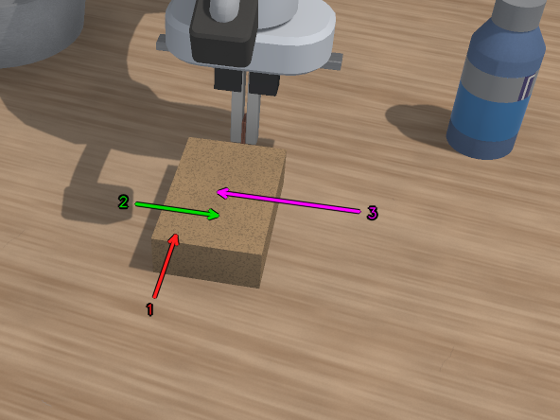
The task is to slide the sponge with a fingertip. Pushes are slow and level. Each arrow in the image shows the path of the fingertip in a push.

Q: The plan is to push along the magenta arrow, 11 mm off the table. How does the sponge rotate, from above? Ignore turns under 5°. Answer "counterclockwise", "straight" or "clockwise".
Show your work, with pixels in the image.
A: The push goes from (358, 211) to (219, 192).
In the image, it goes mostly left.
The center of mass is at (222, 208).
The push's line passes above the center of mass.
Pushing left, above the center of mass, turns it counterclockwise.
Answer: counterclockwise
